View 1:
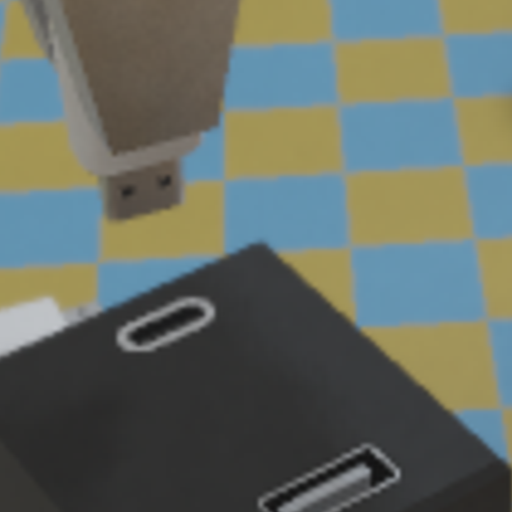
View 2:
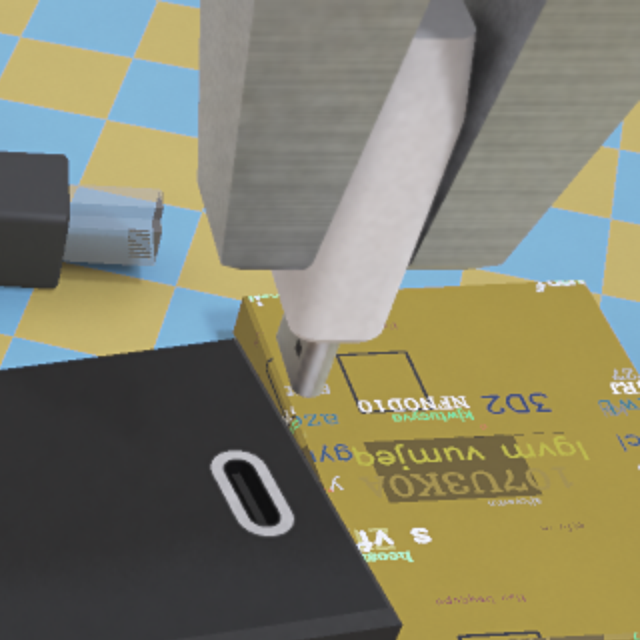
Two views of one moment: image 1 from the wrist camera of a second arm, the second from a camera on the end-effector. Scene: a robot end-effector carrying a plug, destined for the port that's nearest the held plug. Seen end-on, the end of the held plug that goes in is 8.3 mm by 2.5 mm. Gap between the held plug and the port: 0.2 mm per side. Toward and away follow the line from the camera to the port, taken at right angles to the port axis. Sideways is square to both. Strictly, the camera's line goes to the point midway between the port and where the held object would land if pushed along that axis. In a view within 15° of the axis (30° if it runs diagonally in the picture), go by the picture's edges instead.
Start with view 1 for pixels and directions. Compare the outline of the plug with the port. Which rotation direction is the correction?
Counterclockwise
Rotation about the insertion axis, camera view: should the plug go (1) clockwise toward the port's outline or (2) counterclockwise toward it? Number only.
2
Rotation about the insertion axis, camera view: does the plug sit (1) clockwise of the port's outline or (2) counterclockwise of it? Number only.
1
